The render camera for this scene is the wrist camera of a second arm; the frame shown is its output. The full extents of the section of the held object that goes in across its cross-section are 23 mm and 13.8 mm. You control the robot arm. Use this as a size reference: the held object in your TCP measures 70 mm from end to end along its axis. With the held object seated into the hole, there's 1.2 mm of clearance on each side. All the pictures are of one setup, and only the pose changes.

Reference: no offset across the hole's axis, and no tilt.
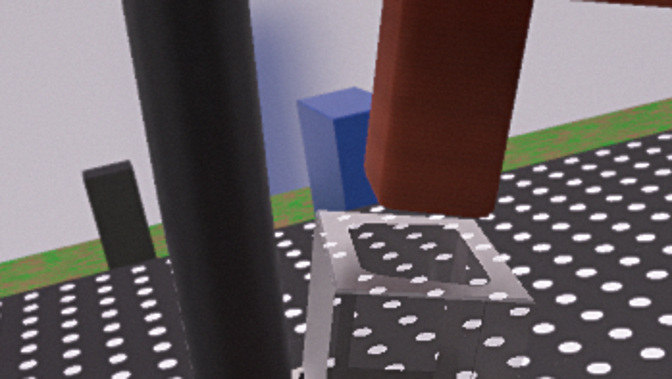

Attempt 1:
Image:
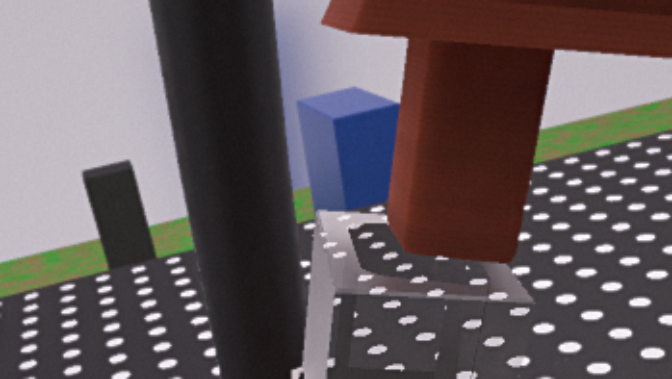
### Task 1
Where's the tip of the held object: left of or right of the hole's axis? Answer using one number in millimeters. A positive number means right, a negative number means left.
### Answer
3.7
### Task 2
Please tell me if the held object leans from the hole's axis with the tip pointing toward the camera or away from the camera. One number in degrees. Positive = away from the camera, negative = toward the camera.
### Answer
-4
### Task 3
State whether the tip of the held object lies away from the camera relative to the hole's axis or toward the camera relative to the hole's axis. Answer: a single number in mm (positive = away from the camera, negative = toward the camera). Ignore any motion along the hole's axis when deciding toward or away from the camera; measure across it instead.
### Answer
0.8
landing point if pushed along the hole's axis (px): (442, 251)

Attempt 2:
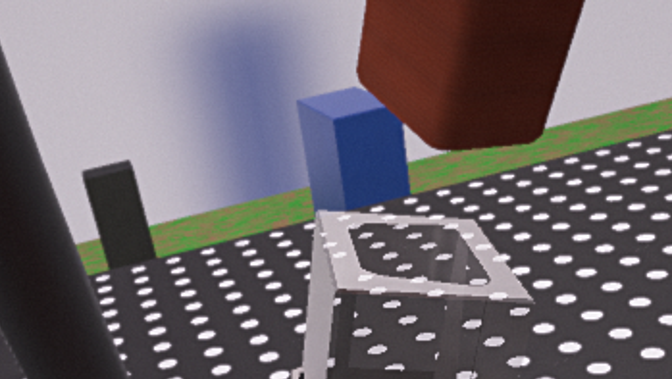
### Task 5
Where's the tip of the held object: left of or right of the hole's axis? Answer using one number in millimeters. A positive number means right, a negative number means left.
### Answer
0.5
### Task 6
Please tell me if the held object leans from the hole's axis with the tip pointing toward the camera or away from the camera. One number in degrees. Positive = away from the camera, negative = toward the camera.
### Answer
17
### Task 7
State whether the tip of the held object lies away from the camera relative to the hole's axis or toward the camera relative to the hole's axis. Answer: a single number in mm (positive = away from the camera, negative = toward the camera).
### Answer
-5.5
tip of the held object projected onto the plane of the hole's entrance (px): (416, 263)

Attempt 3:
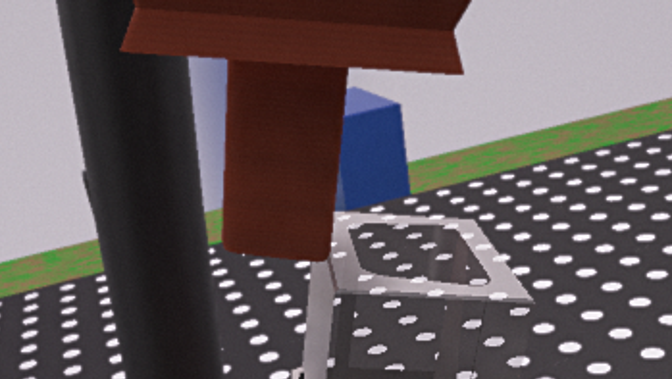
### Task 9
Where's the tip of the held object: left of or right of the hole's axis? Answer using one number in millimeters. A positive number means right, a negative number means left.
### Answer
-18.9
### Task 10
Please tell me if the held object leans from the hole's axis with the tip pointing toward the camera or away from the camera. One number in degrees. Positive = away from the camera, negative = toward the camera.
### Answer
0
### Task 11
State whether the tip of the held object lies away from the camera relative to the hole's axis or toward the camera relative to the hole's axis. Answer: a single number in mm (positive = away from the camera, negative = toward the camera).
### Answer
0.9
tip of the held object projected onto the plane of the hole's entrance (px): (273, 234)

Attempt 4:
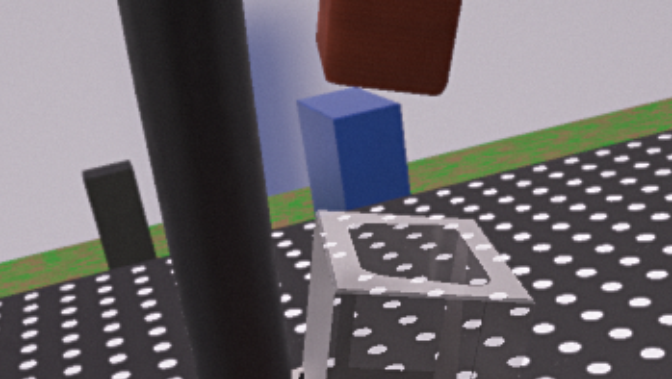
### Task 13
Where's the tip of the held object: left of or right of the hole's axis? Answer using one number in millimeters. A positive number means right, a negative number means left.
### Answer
-7.8
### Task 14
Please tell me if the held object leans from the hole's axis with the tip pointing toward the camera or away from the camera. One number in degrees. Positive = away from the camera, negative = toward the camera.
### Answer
6
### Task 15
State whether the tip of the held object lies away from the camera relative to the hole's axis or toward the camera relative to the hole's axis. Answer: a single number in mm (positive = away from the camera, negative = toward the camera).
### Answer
-1.3
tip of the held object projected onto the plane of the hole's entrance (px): (355, 246)

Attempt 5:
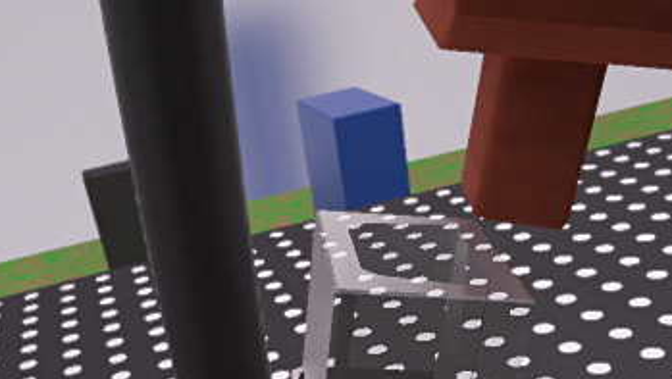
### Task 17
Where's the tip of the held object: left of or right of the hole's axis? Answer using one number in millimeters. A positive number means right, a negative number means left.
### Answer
12.2
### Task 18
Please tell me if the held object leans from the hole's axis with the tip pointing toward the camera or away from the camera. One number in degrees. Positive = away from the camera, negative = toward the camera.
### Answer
2
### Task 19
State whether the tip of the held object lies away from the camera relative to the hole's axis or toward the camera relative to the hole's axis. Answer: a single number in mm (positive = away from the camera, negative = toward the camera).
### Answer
27.0
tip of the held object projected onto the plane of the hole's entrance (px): (508, 209)

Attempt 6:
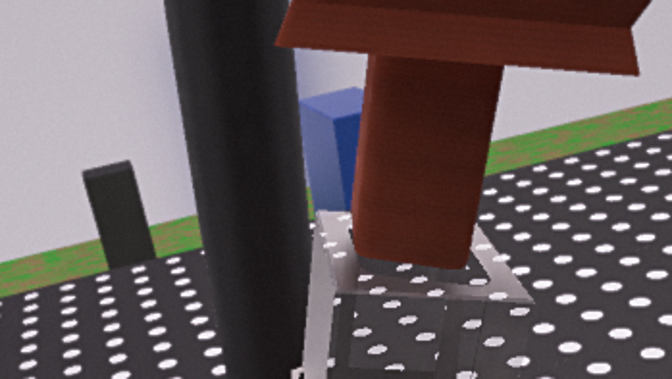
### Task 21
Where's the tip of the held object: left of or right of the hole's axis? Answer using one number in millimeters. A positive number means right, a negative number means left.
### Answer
-1.5
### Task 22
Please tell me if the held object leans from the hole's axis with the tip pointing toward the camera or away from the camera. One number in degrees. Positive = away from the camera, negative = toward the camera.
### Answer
1
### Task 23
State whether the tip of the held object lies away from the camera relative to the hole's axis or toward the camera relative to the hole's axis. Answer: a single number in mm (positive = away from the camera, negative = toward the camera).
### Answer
-3.0
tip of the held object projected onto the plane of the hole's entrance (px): (401, 255)

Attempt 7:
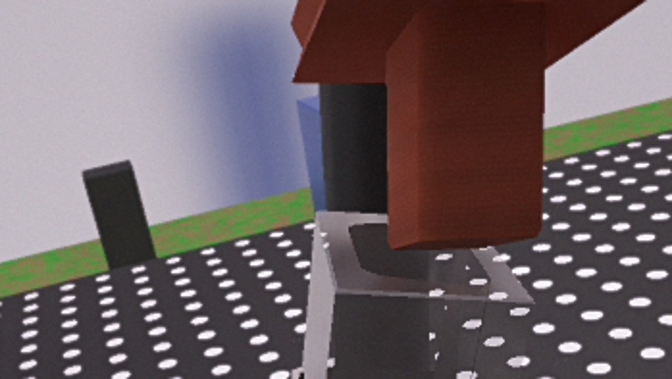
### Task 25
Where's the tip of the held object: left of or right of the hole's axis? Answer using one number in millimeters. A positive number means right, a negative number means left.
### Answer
5.3
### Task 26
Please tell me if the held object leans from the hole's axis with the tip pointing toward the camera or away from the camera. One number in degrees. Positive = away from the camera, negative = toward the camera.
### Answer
-20
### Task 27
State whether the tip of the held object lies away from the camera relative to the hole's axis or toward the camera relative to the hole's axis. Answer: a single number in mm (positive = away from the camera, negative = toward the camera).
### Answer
-8.3
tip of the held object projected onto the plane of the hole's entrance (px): (451, 275)
